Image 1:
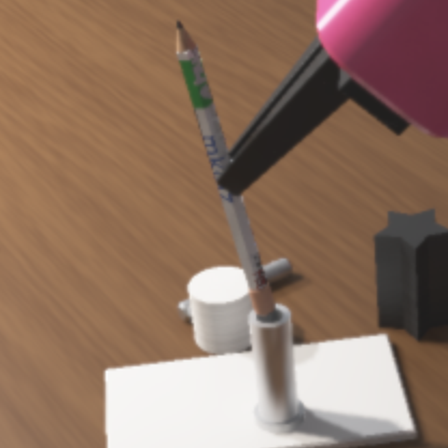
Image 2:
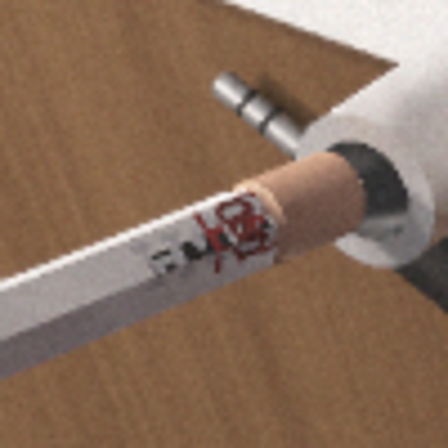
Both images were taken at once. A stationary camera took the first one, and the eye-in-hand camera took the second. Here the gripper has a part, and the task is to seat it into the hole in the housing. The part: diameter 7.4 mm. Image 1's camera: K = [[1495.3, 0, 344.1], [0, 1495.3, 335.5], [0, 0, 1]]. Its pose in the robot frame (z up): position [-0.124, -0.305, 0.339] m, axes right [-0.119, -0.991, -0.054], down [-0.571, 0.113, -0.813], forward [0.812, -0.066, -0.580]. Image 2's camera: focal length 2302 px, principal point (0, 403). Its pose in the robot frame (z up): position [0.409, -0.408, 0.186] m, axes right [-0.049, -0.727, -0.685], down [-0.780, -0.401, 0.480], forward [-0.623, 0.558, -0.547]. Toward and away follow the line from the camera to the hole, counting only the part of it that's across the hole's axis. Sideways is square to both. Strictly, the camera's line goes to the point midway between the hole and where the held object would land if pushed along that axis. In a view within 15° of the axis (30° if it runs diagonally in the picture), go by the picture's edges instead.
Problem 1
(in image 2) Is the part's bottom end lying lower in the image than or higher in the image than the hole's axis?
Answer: higher

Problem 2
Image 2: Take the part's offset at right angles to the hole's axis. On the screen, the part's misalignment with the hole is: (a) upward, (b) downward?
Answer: (a) upward

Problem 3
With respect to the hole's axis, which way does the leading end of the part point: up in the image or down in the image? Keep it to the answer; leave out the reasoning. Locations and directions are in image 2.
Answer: down
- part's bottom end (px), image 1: (265, 311)
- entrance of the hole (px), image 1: (269, 315)
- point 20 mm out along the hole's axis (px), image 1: (264, 266)
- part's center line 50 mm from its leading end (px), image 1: (227, 182)
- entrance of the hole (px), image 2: (363, 191)
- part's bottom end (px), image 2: (342, 190)
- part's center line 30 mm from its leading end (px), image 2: (64, 304)
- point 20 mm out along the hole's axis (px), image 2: (214, 298)
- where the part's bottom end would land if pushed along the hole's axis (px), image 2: (353, 182)
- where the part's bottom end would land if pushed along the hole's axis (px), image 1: (266, 315)

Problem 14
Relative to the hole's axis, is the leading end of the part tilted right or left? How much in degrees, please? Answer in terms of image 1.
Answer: right, 10 degrees

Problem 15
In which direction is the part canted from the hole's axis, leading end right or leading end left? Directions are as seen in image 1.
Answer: right
